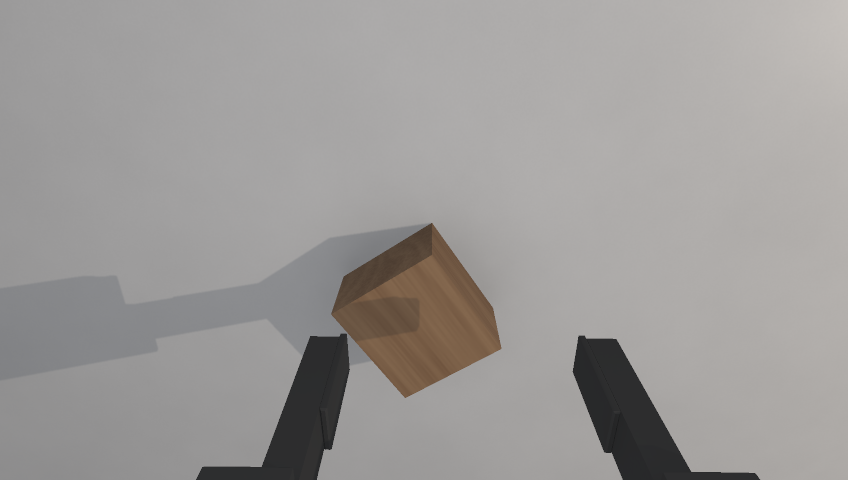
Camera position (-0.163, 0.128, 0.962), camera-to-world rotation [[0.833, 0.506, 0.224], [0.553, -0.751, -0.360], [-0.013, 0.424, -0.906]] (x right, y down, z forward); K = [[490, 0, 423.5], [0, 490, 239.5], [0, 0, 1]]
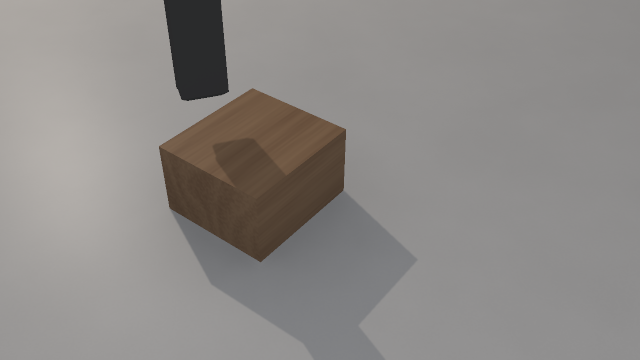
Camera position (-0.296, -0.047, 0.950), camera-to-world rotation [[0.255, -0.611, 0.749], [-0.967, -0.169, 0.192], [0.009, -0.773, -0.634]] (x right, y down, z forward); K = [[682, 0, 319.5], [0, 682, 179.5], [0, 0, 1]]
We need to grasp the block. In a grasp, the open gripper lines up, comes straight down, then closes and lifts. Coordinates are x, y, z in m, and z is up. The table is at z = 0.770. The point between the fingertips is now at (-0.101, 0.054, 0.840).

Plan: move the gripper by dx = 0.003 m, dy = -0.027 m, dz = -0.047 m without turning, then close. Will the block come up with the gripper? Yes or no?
Yes

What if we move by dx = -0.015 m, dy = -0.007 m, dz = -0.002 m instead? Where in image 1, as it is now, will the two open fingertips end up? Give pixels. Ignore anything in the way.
(295, 339) and (519, 341)

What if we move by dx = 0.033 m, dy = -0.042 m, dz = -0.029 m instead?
(379, 412) and (550, 413)

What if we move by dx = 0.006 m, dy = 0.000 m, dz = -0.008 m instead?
(369, 344) and (583, 345)

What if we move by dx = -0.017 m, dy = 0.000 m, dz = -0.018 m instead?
(313, 295) and (522, 297)

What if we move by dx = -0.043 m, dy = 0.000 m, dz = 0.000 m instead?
(220, 284) and (461, 286)

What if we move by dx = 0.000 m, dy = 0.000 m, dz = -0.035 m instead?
(362, 292) and (549, 293)

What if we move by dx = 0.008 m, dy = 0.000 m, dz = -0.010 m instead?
(372, 342) and (584, 344)

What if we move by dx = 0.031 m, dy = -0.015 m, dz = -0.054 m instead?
(412, 327) and (573, 328)
